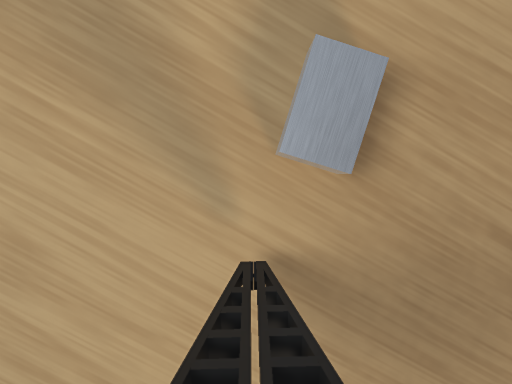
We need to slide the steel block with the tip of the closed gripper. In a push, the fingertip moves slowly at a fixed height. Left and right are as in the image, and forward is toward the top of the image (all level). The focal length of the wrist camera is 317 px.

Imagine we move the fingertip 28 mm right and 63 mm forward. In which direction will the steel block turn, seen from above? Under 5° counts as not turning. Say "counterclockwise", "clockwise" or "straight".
straight

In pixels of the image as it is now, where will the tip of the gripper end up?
(311, 136)

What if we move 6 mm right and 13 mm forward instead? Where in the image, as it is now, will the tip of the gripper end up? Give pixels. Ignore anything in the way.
(266, 239)

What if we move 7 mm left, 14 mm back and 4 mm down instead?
(240, 290)

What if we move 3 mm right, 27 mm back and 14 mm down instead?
(258, 307)
